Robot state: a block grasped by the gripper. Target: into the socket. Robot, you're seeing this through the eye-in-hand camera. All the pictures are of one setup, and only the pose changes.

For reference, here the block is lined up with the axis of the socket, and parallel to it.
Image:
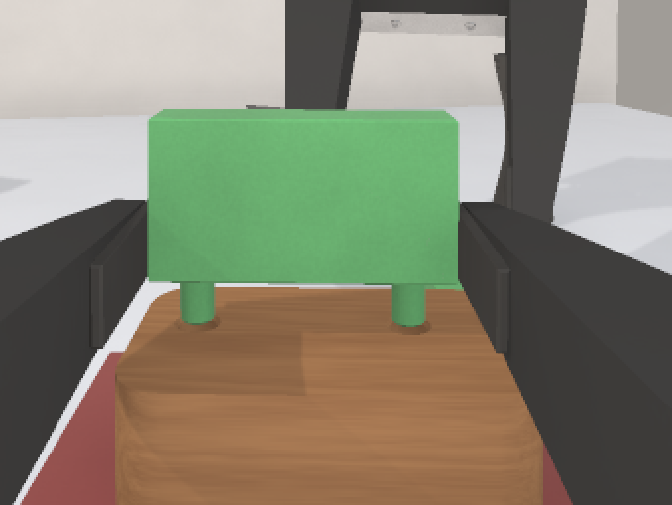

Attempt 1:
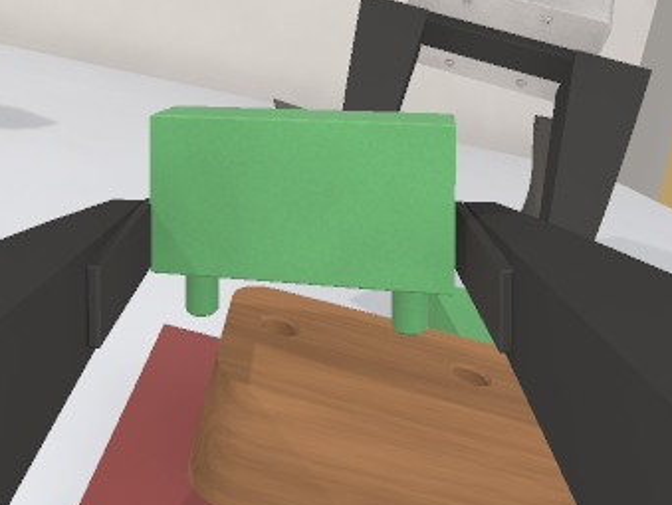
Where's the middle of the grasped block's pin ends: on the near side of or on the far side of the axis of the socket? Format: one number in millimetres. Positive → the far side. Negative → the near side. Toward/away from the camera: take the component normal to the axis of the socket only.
-12.5

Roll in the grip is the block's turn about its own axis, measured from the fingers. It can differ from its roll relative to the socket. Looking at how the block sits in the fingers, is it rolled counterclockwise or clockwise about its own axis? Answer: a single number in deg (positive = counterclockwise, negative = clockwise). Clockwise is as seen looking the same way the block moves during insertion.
-9.9

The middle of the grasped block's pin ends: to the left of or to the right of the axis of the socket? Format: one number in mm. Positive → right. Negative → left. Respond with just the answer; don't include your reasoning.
-15.6

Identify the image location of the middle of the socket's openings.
(375, 349)

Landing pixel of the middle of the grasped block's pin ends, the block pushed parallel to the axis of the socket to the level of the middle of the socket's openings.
(294, 352)

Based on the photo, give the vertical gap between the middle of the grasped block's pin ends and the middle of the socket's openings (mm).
6.7 mm

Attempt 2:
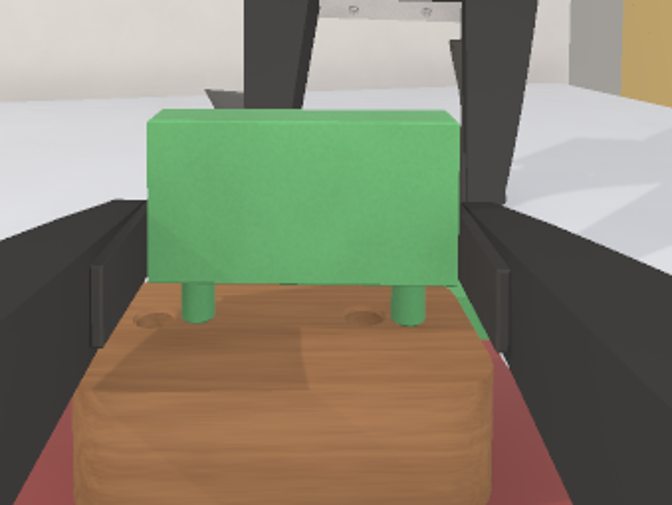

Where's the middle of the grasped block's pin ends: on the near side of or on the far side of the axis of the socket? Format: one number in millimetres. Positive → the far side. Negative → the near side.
-1.6

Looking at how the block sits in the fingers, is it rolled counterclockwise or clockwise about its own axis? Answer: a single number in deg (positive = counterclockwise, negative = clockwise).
0.0

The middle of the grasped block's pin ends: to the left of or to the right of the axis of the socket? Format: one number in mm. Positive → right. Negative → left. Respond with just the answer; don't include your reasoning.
+8.4

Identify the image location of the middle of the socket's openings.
(260, 316)

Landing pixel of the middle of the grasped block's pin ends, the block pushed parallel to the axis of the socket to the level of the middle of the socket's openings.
(302, 319)

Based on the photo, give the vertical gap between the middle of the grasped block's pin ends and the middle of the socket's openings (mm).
0.1 mm

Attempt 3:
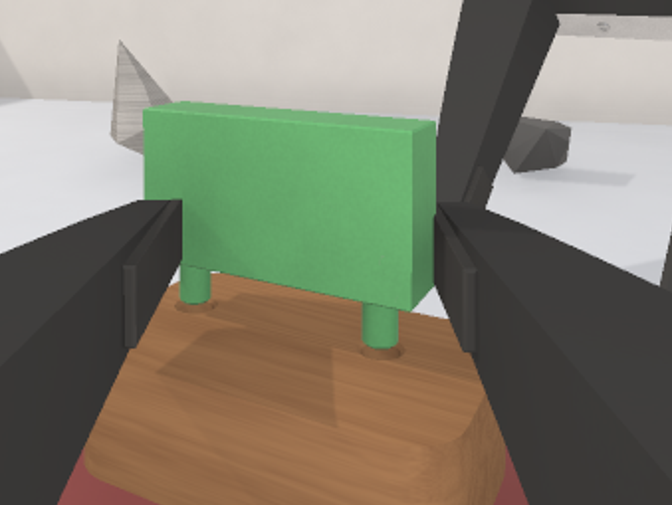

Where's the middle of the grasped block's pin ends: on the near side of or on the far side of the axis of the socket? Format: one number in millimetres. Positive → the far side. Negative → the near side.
+0.1

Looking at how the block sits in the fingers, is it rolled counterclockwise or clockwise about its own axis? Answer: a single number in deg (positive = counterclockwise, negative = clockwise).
-26.6

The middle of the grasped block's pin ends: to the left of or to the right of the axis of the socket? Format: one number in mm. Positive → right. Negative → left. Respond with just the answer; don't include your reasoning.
-0.1

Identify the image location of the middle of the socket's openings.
(282, 325)

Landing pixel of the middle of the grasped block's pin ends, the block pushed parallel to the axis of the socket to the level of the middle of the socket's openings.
(281, 324)

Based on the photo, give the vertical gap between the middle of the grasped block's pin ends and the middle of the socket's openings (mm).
1.1 mm

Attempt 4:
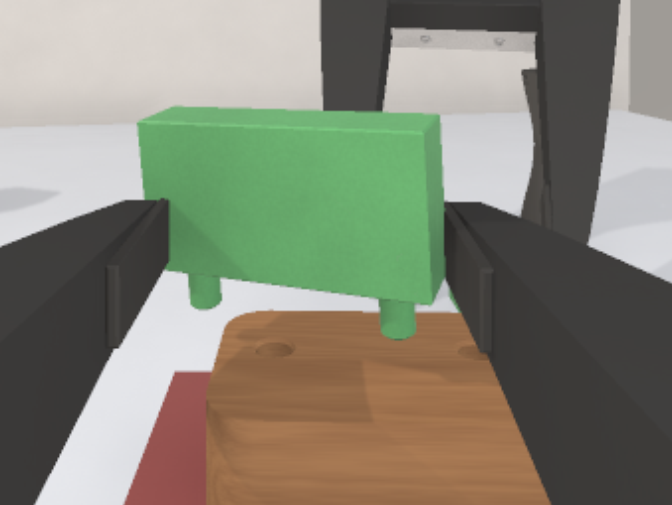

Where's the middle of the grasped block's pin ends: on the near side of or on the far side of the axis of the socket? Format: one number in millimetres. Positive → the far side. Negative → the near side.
-4.9

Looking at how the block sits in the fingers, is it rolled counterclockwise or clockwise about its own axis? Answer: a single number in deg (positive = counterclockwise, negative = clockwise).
-21.4

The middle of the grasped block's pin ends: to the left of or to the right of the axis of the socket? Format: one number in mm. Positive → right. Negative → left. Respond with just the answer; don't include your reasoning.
-15.8

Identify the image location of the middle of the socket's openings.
(375, 348)

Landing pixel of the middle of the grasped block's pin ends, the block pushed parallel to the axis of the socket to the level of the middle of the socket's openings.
(296, 358)

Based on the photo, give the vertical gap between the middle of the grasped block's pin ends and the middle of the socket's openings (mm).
8.3 mm

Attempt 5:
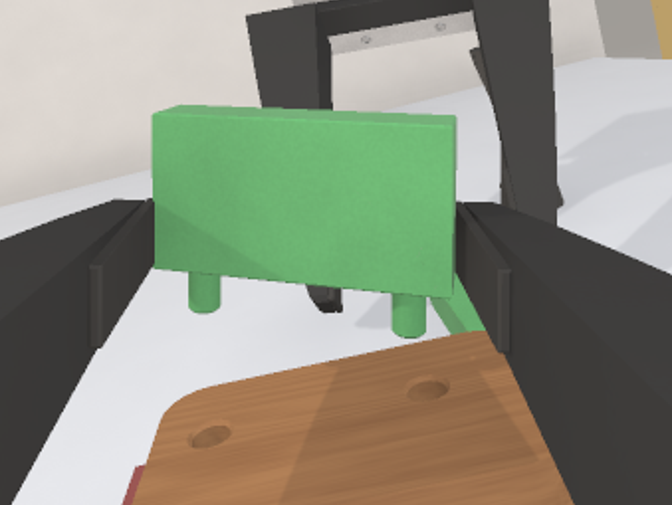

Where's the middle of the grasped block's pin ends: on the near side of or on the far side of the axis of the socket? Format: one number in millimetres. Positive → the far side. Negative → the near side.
+6.9

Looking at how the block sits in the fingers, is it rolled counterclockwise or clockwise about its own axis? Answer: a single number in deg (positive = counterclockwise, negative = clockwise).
-13.6

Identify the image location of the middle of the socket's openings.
(318, 410)

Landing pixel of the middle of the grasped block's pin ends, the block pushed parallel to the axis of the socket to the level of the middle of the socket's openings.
(318, 391)

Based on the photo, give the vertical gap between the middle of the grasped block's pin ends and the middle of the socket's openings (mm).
14.5 mm

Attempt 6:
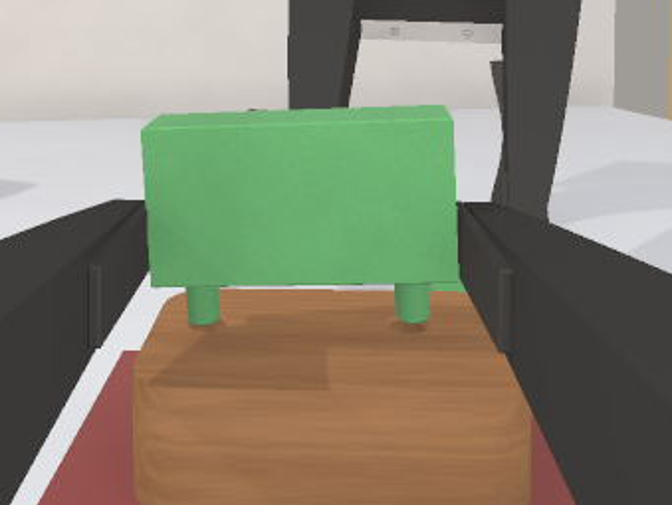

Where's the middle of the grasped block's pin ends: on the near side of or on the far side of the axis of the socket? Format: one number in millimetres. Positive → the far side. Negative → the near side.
-8.2

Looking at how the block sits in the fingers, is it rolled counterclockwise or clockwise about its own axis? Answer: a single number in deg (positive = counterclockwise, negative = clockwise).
-3.2

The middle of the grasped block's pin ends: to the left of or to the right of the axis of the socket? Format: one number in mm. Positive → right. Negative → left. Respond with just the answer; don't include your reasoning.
0.0

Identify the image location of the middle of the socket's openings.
(307, 323)

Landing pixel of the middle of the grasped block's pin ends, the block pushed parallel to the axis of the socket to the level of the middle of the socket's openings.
(307, 341)

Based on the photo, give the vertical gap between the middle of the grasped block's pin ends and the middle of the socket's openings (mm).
4.6 mm

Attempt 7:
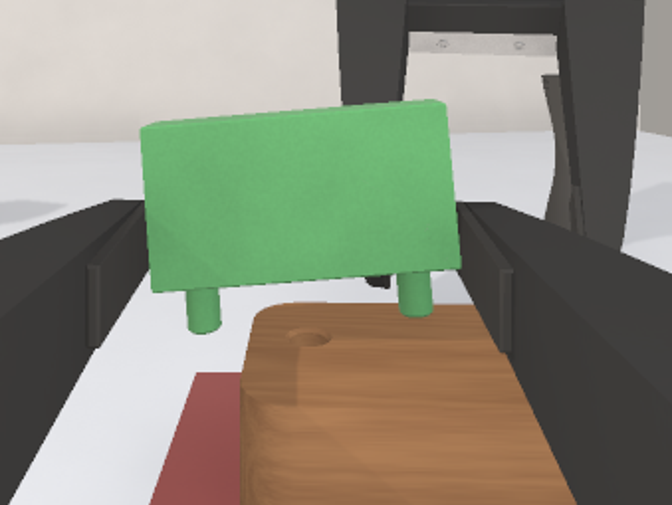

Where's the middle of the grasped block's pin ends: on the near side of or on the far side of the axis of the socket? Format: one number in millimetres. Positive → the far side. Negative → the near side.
+0.7

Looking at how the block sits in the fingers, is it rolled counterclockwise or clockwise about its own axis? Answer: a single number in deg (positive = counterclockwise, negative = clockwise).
-0.1

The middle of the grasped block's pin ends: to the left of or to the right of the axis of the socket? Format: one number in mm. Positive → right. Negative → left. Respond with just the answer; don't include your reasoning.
-20.4

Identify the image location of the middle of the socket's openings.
(416, 338)

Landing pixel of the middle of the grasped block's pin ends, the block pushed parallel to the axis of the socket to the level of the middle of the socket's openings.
(310, 332)

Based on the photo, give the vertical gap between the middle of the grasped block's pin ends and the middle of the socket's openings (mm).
2.2 mm
